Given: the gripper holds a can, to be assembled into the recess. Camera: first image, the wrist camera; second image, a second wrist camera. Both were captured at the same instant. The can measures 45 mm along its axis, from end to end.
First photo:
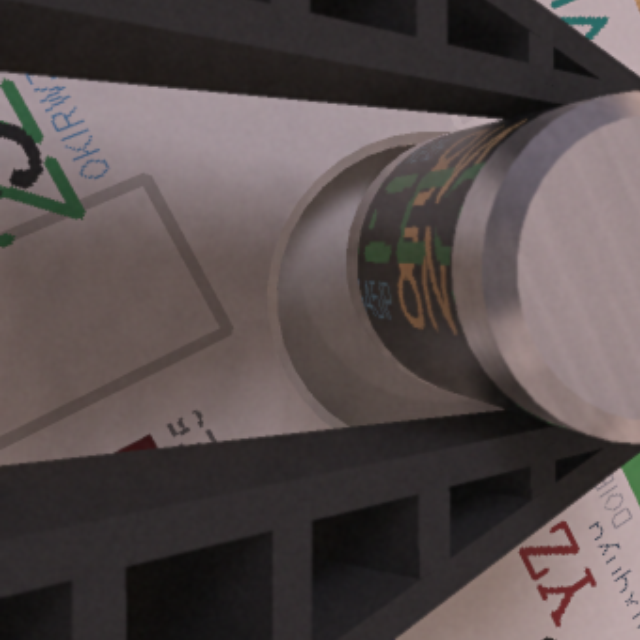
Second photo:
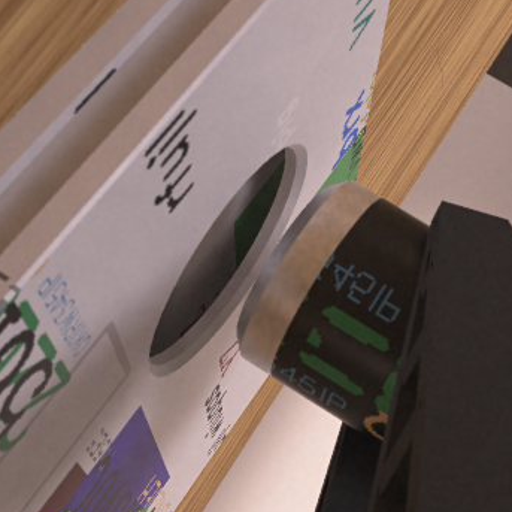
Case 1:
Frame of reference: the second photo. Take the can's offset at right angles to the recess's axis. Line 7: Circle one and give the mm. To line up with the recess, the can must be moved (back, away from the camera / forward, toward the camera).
Back, away from the camera, 1.6 mm
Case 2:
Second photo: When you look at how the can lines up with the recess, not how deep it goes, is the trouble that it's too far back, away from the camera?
No
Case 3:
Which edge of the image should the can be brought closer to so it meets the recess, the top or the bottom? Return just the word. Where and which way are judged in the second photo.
bottom
